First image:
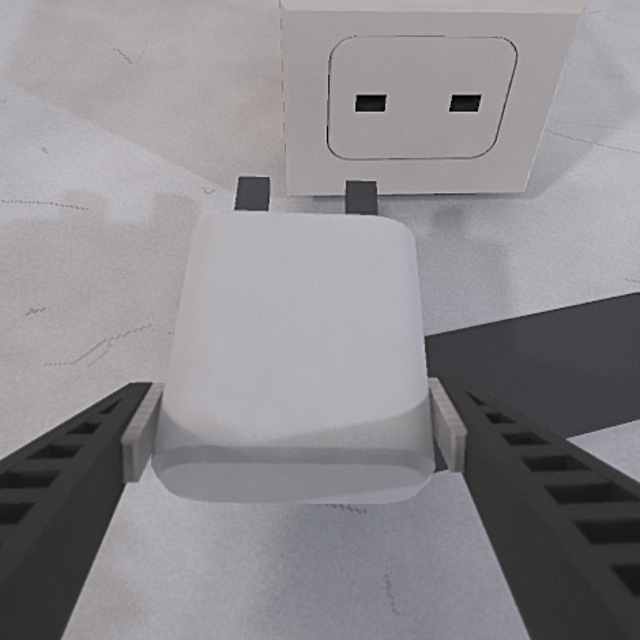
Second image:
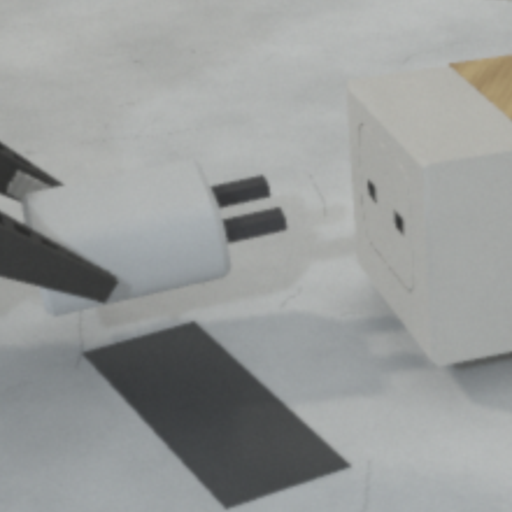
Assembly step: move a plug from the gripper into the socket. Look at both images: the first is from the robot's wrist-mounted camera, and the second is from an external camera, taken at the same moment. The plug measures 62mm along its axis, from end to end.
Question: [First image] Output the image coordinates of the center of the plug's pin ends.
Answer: [308, 183]

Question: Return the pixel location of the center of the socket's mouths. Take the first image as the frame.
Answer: [418, 103]

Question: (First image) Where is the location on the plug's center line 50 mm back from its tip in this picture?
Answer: [297, 410]

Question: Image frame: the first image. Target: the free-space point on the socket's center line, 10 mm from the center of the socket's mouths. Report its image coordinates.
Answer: [425, 129]

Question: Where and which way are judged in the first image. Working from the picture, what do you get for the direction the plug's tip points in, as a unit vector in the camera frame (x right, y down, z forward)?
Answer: [-0.01, -0.79, 0.62]

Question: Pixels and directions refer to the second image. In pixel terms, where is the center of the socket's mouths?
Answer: [385, 206]

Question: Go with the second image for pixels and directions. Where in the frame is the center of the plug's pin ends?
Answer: [276, 201]

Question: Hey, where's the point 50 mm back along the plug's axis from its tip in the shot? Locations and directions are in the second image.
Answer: [81, 245]

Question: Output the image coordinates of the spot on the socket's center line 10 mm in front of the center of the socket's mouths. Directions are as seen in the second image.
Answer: [346, 213]

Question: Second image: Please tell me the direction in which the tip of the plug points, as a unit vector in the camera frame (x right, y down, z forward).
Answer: [0.94, -0.23, 0.25]

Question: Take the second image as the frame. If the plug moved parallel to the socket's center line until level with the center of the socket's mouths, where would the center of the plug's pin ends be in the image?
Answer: [356, 188]

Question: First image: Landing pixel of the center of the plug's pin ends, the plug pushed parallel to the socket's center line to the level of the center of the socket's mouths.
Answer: [305, 121]

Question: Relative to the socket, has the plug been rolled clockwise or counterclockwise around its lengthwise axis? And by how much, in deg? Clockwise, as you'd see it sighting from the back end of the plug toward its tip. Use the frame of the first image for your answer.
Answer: Clockwise, 1°

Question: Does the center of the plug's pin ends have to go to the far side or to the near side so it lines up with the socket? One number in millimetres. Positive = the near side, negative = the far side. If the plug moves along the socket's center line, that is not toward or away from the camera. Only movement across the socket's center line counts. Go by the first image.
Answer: 0.2

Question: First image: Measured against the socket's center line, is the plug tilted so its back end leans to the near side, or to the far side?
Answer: Far side

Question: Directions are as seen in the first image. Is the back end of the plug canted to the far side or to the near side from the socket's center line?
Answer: Far side

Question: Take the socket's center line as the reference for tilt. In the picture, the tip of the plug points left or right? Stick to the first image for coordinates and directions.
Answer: right
